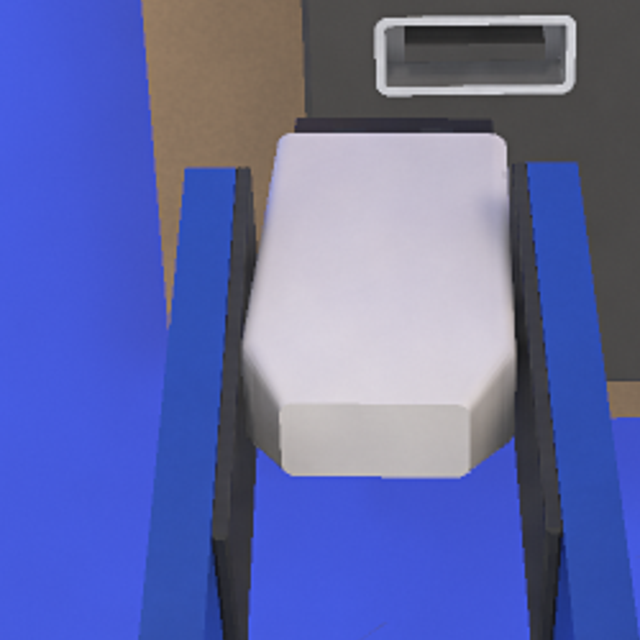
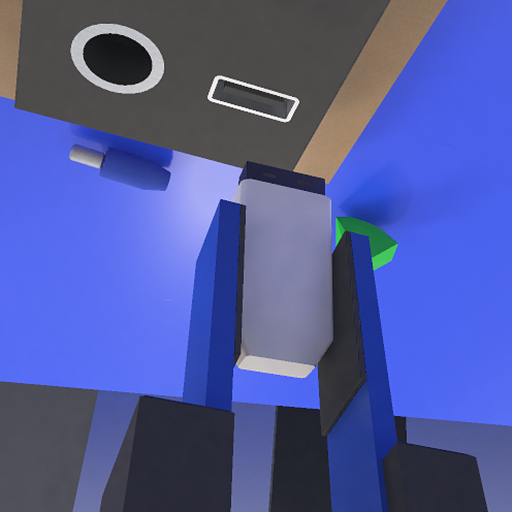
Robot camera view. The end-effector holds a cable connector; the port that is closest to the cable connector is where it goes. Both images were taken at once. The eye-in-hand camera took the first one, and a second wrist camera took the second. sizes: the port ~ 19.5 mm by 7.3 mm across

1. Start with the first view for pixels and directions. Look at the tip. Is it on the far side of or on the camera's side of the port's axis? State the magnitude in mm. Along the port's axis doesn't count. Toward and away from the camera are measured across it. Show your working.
The first view: tip at (394, 147), port at (475, 55)
The second view: tip at (281, 177), port at (253, 99)
Let g be the gap along the axis, d the offset away from the first view's camera, and s the offset to the right in the first view
s ≈ -9.0 mm
In the first view it looks 7.9 mm out along the axis: 0.43 g + 0.9 d + 0.05 s = 7.9
In the second view it looks 17.0 mm out along the axis: 0.72 g - 0.69 d - 0.1 s = 17.0
Solving: g = 21.4 mm, d = -1.0 mm
So: Camera's side, 1.0 mm

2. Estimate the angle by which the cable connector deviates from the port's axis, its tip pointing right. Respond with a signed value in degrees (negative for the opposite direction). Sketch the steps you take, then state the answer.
Tip at (394, 147)
30 mm back along its center line: (383, 315)
If it were straight, that would be at (399, 317)
The difference has a component of 15.7 px left
At about 11.95 px/mm, that's 15.7 / 11.95 = 1.3 mm
Its back end leans asin(1.3 / 30) = 2° that way, so its tip points right
So: 2
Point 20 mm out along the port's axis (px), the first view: (486, 143)
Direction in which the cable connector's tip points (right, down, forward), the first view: [0.02, -0.49, 0.87]
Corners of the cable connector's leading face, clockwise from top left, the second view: (247, 160), (325, 178), (314, 194), (238, 177)
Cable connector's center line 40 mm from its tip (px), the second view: (277, 333)
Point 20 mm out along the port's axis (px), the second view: (246, 161)
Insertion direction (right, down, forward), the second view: [0.05, -0.82, 0.58]
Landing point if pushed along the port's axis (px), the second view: (287, 110)
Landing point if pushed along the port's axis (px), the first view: (391, 53)
